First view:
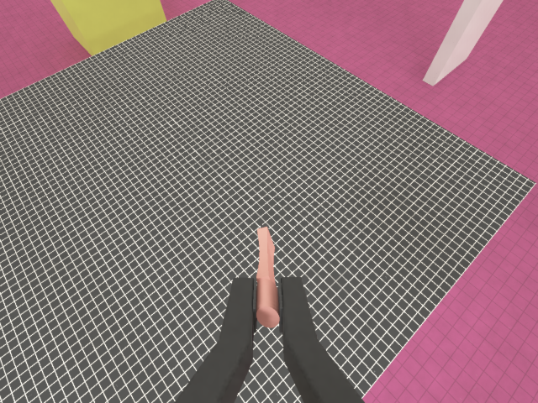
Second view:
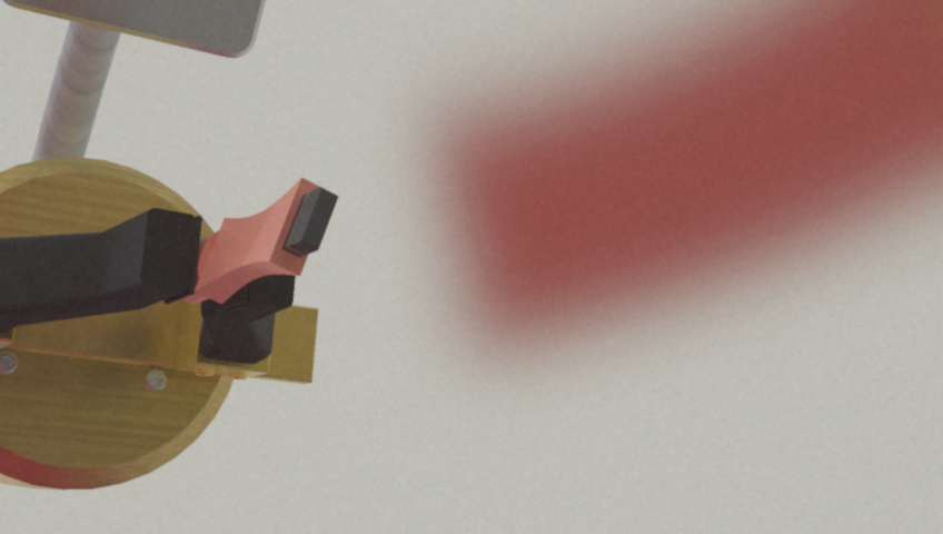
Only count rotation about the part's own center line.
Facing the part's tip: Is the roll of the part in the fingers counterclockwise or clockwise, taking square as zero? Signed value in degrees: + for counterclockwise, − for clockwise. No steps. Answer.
-16
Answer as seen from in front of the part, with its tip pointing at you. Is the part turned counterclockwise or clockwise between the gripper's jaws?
Clockwise
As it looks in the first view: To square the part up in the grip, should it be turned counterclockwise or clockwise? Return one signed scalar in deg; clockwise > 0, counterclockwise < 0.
+16
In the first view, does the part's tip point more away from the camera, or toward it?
Away
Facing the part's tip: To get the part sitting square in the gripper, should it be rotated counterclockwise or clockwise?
Counterclockwise
